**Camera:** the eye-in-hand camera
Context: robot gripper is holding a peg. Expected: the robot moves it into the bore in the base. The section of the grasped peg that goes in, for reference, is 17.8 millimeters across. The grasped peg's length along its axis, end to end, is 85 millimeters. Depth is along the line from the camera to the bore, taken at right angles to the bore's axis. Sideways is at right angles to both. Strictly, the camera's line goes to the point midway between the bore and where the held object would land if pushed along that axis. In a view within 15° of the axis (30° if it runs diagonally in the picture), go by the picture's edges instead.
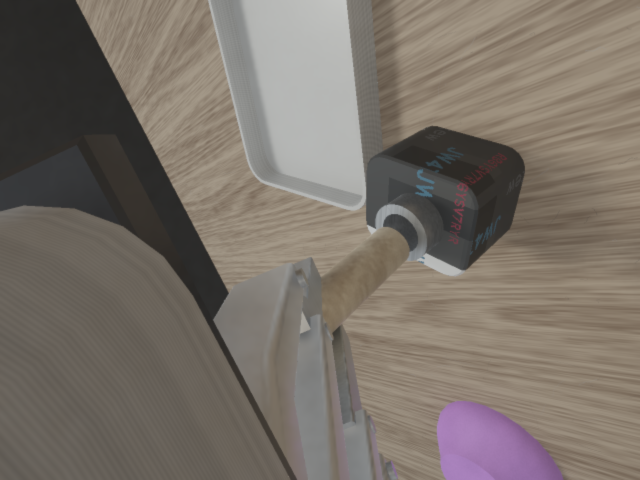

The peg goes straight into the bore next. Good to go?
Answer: Not yet. Swing the peg's rear end 4° toward the top of the picture and 3° further from the camera, pivoting on its tip. Shift the peg 1.9 mm toward the top of the picture and 1.8 mm nearer to the camera. Then slide it straight in.
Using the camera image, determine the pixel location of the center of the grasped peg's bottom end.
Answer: [391, 245]
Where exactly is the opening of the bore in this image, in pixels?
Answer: [400, 233]
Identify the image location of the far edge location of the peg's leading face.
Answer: [380, 253]
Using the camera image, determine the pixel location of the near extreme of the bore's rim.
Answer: [412, 224]
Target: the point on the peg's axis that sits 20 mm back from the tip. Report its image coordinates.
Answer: [363, 270]
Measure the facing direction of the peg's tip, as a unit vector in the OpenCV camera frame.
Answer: [0.65, -0.48, 0.59]
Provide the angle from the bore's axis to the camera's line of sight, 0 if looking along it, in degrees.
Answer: 48
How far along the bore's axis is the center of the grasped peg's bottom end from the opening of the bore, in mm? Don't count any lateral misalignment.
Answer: 6.5 mm
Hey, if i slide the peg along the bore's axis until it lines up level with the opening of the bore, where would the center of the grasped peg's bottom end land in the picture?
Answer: [400, 238]
